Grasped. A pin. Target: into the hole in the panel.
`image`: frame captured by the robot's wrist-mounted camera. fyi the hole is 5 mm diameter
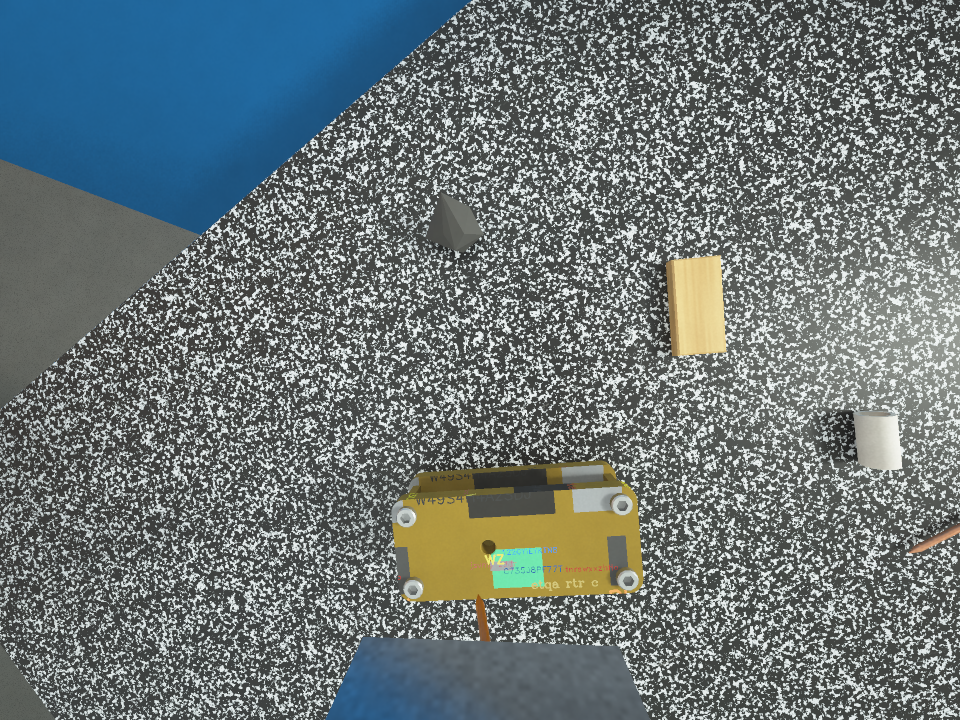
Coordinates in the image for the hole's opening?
(488, 547)
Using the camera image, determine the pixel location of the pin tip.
(478, 594)
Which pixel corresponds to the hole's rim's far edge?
(487, 554)
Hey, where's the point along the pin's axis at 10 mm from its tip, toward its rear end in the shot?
(482, 623)
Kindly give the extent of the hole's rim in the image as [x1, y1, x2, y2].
[481, 540, 495, 554]
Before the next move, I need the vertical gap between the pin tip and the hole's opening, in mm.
23 mm
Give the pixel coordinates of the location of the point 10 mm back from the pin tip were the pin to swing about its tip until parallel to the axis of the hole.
(475, 623)
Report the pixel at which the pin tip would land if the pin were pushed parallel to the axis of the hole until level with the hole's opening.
(483, 547)
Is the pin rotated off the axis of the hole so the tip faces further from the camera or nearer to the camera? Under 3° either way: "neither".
neither
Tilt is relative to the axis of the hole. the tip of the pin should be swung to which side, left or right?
right
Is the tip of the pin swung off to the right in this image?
No.
